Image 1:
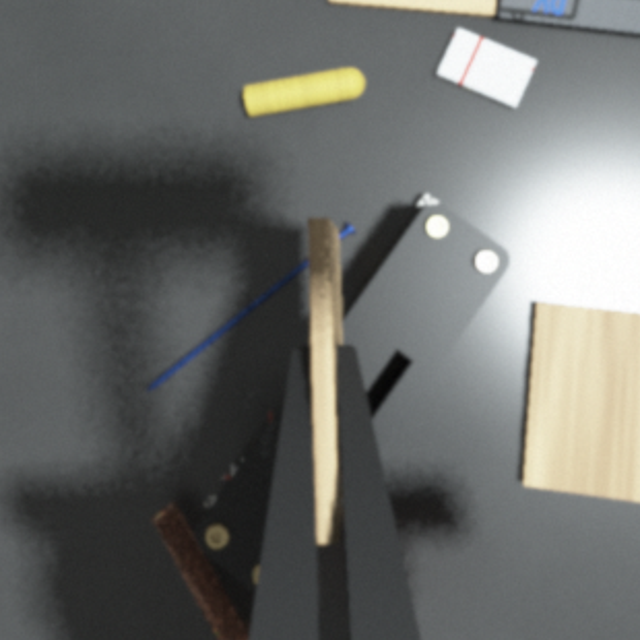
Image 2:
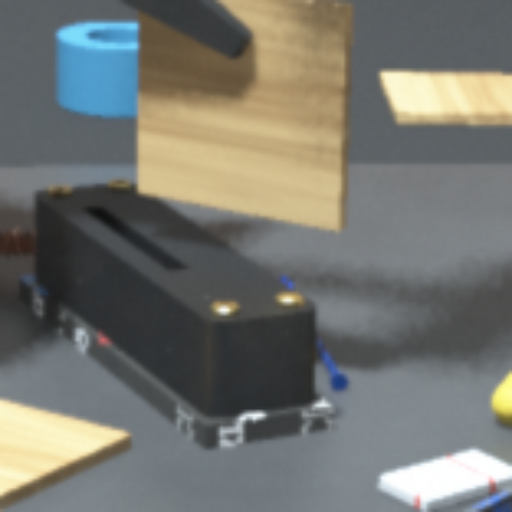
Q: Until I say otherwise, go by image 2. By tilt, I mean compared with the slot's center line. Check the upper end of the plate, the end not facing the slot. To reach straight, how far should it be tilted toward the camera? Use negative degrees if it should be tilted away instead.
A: -3°
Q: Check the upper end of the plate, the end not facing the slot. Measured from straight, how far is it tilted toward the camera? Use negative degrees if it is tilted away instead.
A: 3°
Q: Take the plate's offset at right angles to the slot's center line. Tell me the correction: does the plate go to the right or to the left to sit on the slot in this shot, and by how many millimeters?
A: To the left, 23.7 millimeters
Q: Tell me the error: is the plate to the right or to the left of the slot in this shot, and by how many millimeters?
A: To the right, 23.7 millimeters
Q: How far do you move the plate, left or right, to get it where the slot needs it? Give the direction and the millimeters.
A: 23.7 mm left
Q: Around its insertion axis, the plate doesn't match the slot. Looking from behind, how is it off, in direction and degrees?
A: Counter-clockwise by 38°
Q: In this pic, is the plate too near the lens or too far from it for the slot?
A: Too near
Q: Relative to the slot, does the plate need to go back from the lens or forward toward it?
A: Back from the lens, 12.3 mm.
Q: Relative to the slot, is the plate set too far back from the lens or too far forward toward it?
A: Too far forward toward the lens, 12.3 mm.
